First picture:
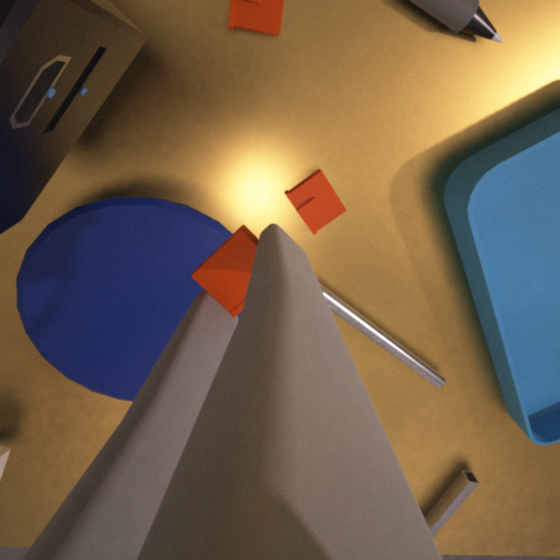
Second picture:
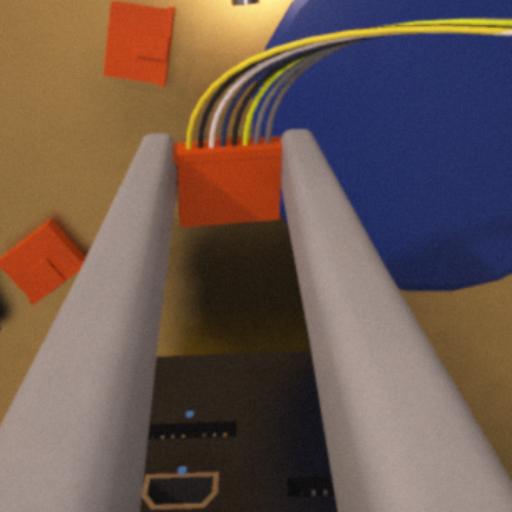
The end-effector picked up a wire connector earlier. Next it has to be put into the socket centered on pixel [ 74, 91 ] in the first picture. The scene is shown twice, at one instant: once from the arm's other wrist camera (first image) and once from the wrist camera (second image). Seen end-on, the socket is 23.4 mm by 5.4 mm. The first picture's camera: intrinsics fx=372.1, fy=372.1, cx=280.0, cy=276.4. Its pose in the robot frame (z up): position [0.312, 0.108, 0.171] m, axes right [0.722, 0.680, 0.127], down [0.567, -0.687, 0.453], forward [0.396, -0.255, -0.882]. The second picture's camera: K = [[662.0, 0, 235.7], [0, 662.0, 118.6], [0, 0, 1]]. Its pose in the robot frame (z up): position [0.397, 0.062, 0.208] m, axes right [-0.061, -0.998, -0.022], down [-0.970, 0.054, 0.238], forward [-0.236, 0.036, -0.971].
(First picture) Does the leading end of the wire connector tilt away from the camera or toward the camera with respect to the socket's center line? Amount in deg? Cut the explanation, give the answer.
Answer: away, 10.9 degrees

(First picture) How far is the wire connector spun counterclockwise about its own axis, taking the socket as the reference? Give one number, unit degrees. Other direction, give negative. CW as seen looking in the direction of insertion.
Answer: 8.9

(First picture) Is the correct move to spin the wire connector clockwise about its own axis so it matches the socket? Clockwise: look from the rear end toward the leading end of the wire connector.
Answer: yes

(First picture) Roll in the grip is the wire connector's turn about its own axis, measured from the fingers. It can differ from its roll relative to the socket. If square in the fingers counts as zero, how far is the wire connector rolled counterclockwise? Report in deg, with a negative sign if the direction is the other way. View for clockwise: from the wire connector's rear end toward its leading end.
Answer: 6.5

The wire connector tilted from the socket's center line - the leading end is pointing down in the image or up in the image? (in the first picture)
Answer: up

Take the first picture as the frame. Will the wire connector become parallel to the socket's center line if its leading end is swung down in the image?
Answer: yes

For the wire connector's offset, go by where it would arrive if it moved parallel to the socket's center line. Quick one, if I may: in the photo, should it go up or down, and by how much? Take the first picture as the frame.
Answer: Up, 9.8 mm

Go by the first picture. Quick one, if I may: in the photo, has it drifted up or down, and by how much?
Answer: Down, 9.8 mm

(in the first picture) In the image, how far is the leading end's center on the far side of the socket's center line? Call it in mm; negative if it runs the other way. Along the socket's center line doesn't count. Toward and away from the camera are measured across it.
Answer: 11.7

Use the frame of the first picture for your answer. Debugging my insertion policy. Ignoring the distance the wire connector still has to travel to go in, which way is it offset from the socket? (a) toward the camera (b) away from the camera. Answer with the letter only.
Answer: b
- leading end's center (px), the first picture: [216, 250]
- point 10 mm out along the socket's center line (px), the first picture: [114, 123]
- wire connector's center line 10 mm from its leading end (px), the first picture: [239, 272]
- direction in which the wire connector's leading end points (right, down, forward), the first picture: [-0.69, -0.70, -0.21]
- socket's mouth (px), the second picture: [187, 430]
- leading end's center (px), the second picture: [228, 218]
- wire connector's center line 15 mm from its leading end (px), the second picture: [228, 162]
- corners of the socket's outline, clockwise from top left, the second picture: [141, 424], [236, 420], [236, 436], [137, 440]
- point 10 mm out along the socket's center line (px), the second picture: [184, 394]
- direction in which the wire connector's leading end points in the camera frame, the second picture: [0.00, 0.90, 0.44]
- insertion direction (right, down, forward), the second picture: [0.06, 0.97, 0.24]
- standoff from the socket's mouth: 50.3 mm
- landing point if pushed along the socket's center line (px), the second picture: [241, 405]
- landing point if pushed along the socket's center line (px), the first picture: [59, 131]

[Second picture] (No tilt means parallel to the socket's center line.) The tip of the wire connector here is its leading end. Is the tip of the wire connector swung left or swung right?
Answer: It's swung left.

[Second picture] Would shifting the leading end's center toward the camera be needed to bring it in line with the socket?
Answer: yes

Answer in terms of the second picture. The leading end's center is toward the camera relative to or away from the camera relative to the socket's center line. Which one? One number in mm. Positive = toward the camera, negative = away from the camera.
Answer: -7.0
